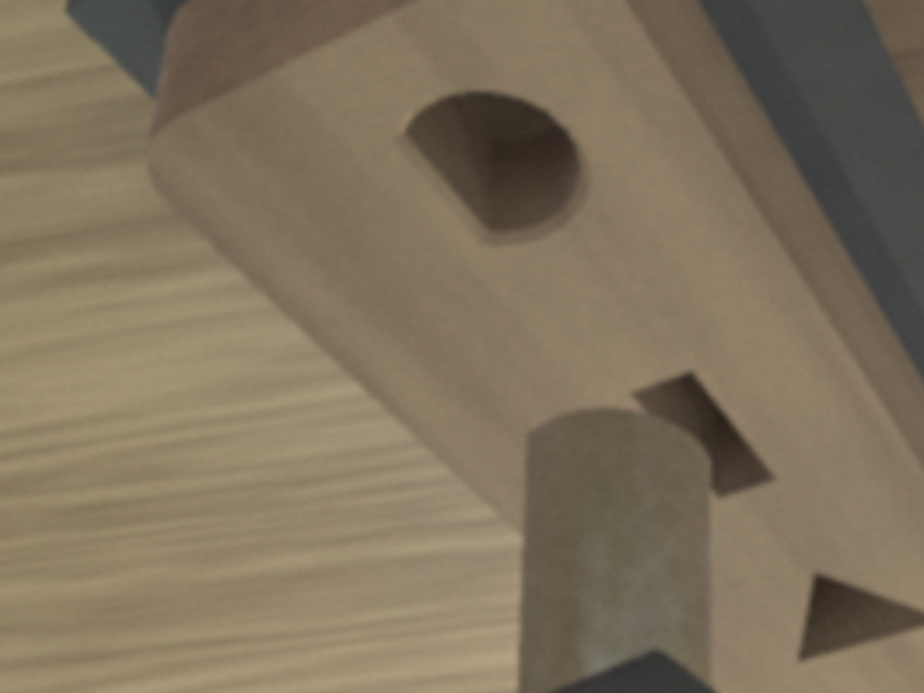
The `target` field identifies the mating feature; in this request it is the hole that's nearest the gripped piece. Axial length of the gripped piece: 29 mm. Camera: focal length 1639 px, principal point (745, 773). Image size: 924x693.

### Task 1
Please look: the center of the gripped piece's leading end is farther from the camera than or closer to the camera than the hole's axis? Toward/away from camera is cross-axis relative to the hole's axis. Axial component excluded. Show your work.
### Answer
Tip at (611, 459), hole at (489, 171)
Gap along the axis ≈ 24.0 mm
Pushed straight in, it lands at (611, 155)
Its miss has a component of 24.4 px closer to the camera
Scale that way ≈ 12.3 px/mm
Offset = 24.4 / 12.3 = 2.0 mm
So: Closer

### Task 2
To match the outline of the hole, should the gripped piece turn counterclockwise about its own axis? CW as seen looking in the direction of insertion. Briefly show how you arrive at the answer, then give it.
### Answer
Across its tip, its midline runs from (548, 469) to (675, 448)
Matched to the hole, that would run from (553, 476) to (670, 442)
So it's rolled about 10° clockwise
So: Yes

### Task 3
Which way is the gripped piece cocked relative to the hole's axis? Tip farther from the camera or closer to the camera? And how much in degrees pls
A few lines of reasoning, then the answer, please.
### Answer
If it were straight, the gripped piece would be seen about 52° from end-on
It's seen about 57° from end-on
Its tail end leans 57 - 52 = 5° farther from the camera, so its tip points closer to the camera
So: Closer, 5°

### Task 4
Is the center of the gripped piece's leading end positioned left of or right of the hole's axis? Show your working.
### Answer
Tip at (611, 459), hole at (489, 171)
Gap along the axis ≈ 24.0 mm
Pushed straight in, it lands at (611, 155)
Its miss has a component of 120.9 px right
Scale that way ≈ 15.82 px/mm
Offset = 120.9 / 15.82 = 7.6 mm
So: Right
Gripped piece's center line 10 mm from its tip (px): (608, 616)
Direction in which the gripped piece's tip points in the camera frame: [-0.02, -0.93, 0.37]
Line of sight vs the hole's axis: 43°
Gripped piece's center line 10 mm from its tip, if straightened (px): (611, 607)
